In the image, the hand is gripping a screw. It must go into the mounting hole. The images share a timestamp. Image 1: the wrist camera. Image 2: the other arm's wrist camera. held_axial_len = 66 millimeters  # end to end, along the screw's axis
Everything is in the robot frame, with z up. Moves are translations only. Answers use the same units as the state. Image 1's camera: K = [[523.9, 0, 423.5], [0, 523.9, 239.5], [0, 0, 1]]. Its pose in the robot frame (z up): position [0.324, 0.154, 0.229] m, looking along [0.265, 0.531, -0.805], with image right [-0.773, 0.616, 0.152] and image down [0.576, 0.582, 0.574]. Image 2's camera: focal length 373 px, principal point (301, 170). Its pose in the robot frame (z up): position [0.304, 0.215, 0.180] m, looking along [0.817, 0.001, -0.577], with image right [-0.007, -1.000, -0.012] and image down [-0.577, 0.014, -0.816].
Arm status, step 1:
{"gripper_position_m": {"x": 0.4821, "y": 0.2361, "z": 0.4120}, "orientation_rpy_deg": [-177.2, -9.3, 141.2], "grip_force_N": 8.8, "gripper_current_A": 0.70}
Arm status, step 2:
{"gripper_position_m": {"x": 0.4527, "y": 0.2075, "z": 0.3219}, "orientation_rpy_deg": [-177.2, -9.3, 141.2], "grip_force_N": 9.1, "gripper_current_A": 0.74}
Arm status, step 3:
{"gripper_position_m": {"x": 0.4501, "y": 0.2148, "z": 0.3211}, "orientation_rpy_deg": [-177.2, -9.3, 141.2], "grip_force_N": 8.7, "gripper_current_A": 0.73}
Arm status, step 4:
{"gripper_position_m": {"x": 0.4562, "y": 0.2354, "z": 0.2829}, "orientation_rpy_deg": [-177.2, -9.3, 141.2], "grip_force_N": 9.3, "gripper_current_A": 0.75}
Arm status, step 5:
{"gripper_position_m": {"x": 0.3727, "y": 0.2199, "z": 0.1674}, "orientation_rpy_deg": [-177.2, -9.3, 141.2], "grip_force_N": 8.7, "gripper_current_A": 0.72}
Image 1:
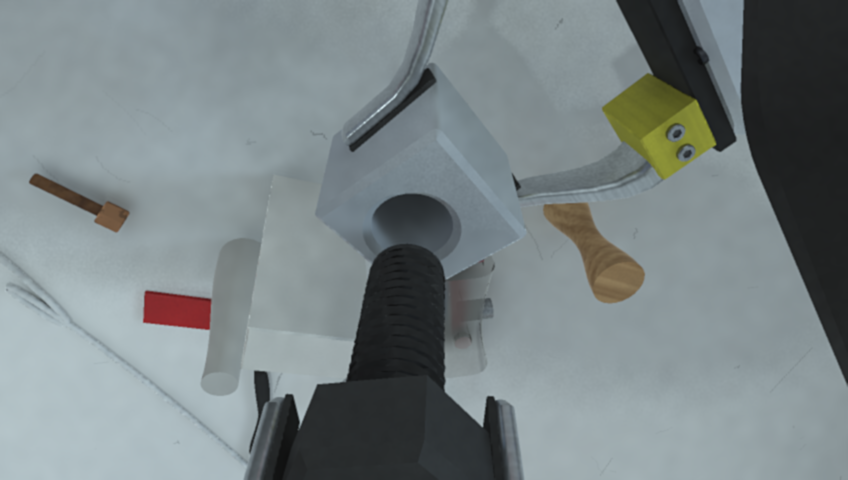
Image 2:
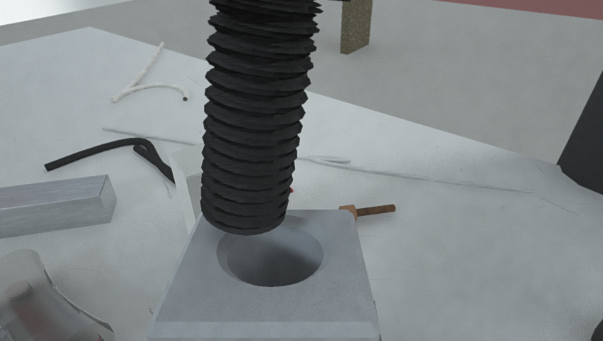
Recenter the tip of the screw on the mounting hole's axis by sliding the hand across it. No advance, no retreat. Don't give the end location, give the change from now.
{"x": -0.0074, "y": -0.0074, "z": 0.0011}
